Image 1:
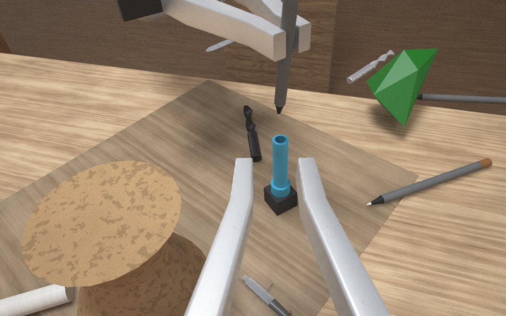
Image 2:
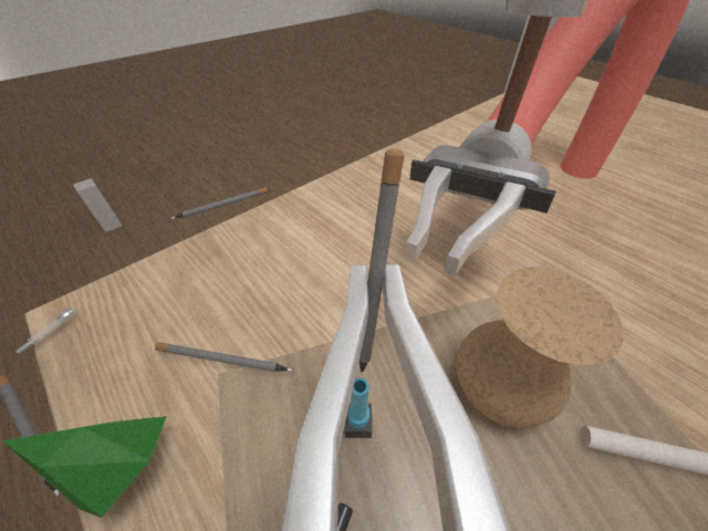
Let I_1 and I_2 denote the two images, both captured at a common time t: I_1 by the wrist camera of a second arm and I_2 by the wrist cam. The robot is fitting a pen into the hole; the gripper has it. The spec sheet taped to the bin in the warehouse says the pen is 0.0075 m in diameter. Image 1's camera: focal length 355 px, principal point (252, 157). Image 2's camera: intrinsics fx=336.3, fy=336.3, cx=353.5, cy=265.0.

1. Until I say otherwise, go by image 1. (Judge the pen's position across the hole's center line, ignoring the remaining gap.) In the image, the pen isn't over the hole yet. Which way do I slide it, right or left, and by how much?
Right, 1.2 mm
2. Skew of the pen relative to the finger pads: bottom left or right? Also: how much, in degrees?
Right, 5°
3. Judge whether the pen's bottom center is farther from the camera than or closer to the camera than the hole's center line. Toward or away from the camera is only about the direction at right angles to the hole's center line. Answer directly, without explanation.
Farther
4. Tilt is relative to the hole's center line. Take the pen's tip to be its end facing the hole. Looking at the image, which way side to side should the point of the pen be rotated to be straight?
Right
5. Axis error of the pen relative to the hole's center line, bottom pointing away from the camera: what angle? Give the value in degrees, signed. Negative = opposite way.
15
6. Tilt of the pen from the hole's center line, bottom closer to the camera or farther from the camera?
Farther
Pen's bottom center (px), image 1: (278, 116)
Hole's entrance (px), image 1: (280, 139)
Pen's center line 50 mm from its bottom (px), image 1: (284, 60)
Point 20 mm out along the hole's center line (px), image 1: (280, 116)
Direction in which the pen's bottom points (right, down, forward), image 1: [-0.01, 0.52, 0.85]
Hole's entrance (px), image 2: (360, 386)
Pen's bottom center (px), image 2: (361, 374)
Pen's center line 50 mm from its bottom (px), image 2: (371, 307)
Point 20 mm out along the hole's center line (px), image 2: (360, 371)
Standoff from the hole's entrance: 19.5 mm
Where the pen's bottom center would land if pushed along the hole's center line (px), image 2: (360, 388)
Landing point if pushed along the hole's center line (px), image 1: (278, 138)
